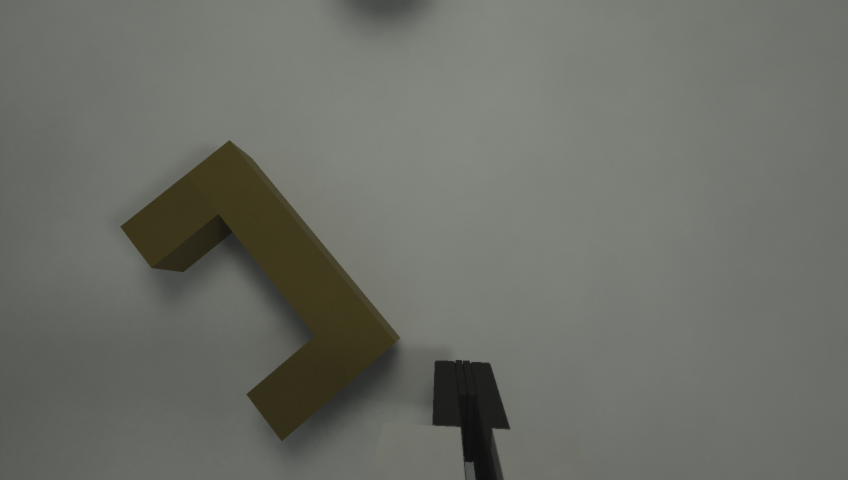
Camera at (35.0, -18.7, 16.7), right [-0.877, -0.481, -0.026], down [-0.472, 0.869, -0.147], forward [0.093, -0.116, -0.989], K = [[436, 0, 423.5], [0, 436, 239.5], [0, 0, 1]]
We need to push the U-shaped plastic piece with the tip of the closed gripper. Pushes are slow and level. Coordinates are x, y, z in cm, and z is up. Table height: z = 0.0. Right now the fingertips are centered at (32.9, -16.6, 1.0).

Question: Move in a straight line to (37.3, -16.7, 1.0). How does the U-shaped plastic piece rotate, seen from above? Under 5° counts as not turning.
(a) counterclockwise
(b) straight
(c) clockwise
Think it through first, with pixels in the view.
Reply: The push goes from (461, 389) to (352, 324).
In the view, it goes mostly left.
The center of mass is at (276, 274).
The push's line passes through the center of mass.
Pushing left, through the center of mass, slides it with almost no turn.
Answer: b

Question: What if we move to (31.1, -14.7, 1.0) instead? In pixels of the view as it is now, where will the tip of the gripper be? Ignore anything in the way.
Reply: (481, 467)
